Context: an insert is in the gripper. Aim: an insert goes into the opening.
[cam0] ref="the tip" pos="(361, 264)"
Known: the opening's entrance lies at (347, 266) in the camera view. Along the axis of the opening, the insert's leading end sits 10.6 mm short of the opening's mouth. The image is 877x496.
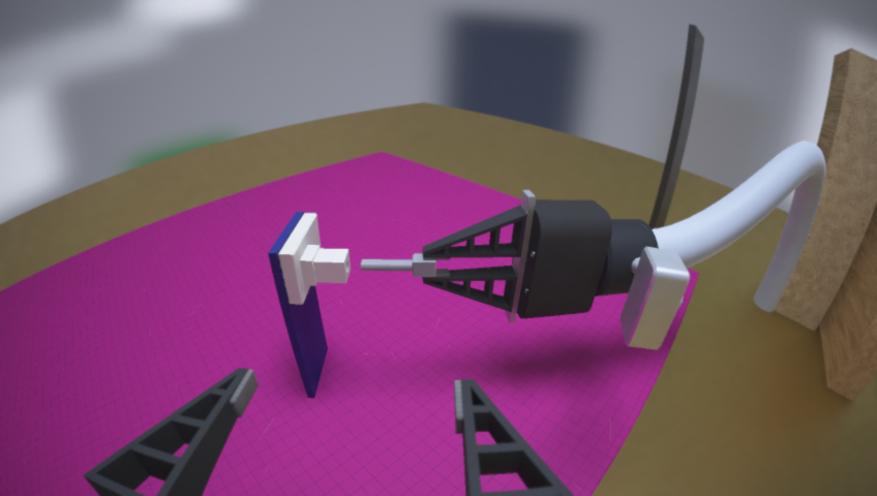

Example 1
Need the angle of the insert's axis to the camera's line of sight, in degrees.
79°

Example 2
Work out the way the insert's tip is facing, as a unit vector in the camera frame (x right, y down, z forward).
[-1.00, -0.01, -0.02]

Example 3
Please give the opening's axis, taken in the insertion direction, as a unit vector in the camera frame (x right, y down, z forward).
[-1.00, -0.02, -0.04]

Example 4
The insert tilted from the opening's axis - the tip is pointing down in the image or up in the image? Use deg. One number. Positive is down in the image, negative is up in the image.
1

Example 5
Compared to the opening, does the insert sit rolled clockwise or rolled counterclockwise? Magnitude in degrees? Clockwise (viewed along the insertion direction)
Unclear from this view: probably between 13° clockwise and 27° counterclockwise. I'd look again from closer, or from another side.

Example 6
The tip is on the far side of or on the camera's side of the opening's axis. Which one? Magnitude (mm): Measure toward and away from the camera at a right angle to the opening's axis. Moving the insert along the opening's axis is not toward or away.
Unclear from this view: somewhere between 5.0 mm to the camera's side and 12.0 mm to the far side. A closer look or another angle would help.

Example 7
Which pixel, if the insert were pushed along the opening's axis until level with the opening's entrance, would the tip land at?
(348, 264)
